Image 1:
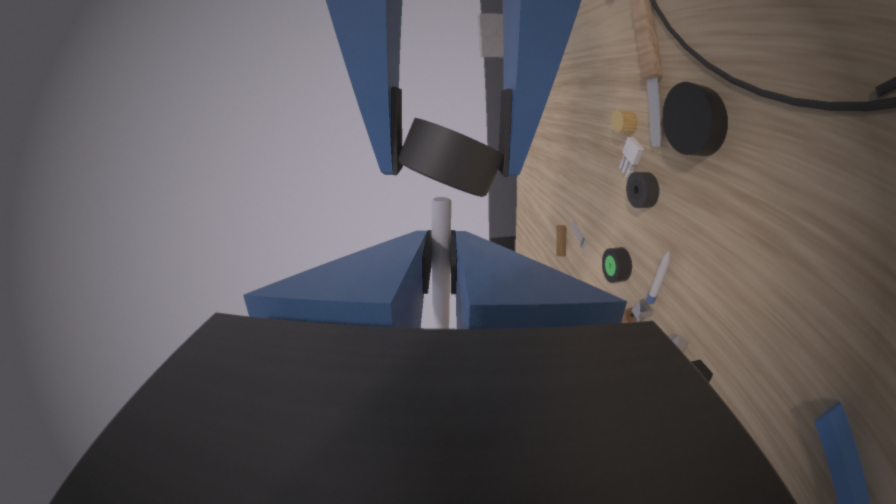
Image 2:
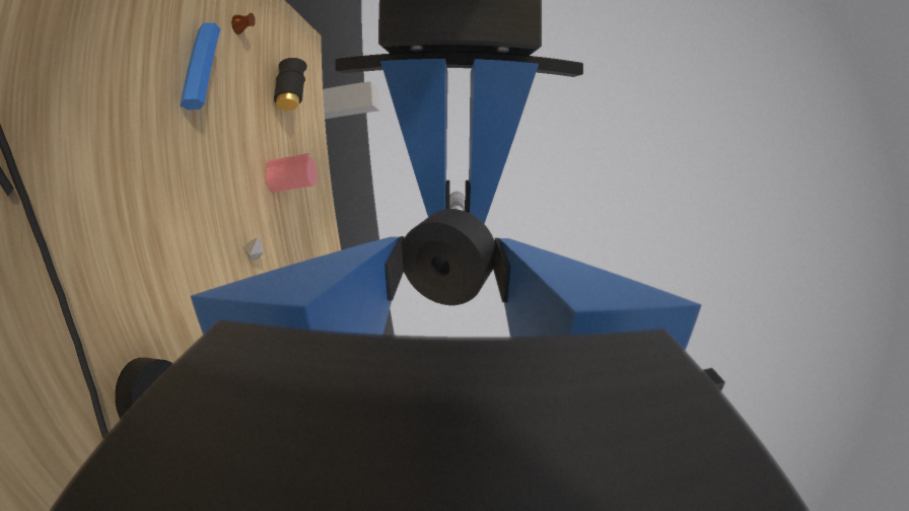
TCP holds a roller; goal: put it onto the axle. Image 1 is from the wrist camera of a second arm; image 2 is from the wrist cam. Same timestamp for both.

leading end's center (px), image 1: x=441, y=178
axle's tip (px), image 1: x=441, y=199
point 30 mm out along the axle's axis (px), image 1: x=442, y=116
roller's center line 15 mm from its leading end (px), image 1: x=457, y=139
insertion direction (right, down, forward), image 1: [-0.01, 0.90, 0.43]
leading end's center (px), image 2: x=457, y=248
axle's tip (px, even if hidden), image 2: x=457, y=242
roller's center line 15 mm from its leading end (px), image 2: x=441, y=264
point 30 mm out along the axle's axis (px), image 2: x=457, y=269
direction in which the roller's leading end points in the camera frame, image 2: [0.38, -0.42, 0.82]
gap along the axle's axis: 7.9 mm
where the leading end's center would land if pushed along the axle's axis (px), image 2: x=456, y=242
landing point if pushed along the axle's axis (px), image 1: x=441, y=199
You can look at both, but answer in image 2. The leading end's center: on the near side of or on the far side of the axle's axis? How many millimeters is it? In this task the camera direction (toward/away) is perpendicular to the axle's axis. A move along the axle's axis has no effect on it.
near side, 0.2 mm
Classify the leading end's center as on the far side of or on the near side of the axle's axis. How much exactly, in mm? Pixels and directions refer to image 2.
near side, 0.2 mm
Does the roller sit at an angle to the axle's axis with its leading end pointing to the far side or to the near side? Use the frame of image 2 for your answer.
near side
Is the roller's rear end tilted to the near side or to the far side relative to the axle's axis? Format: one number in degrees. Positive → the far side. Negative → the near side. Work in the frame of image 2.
7.1
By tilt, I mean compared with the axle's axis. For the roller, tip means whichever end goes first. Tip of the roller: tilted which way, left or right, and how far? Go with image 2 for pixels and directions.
22.2° to the right
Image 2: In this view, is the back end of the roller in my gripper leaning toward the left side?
Yes
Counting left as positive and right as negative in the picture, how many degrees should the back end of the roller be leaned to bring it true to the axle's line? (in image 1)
22.2°
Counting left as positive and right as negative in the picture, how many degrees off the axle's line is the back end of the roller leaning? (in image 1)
-22.2°
